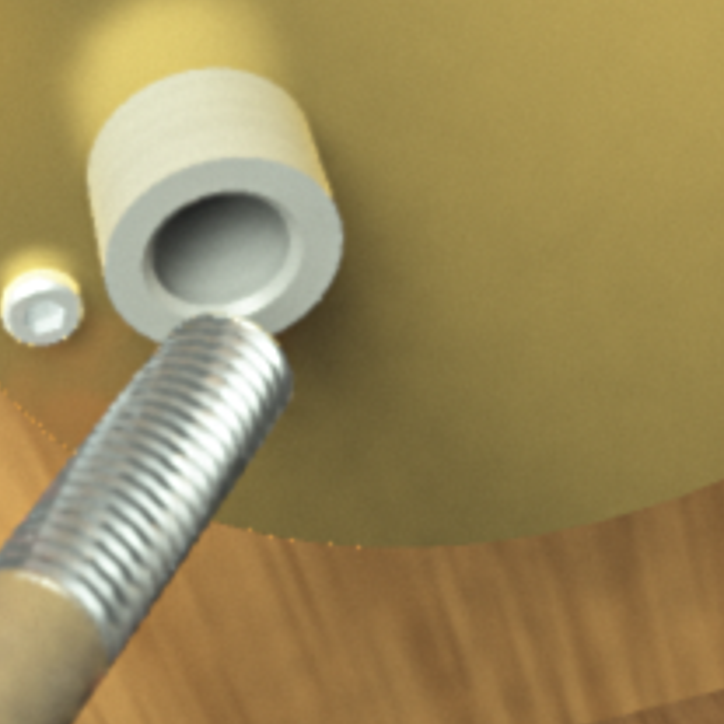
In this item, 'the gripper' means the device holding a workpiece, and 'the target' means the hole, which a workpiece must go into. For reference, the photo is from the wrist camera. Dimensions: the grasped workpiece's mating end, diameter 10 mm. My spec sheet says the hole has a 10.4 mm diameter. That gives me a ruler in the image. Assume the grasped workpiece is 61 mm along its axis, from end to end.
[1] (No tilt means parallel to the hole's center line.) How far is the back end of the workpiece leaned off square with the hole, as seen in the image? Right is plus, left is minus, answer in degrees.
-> -28.1°

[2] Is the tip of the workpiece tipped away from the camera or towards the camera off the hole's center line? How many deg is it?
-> away, 13.5 degrees

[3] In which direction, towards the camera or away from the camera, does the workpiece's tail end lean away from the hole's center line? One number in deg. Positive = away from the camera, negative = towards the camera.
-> -13.5

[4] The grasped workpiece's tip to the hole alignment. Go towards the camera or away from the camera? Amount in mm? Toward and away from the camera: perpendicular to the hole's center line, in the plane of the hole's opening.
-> towards, 1 mm

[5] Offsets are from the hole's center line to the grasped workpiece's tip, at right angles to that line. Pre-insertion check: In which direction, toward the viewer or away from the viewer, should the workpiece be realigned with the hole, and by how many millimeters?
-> Toward the viewer, 1 mm

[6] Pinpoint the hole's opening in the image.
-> (222, 257)

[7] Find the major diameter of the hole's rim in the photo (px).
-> 141 px

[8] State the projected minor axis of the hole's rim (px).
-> 109 px

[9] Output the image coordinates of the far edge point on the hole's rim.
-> (234, 309)

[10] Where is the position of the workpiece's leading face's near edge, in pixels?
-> (220, 310)

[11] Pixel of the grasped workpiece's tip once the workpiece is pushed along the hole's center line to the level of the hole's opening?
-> (204, 273)

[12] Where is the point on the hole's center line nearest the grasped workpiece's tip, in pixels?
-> (246, 354)
